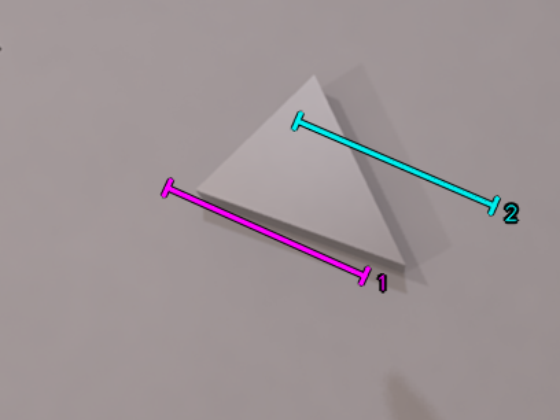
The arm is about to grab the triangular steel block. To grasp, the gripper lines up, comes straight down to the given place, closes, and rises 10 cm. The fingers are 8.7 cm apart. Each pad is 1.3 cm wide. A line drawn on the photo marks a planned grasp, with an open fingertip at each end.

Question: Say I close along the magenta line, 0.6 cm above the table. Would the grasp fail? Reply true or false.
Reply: true
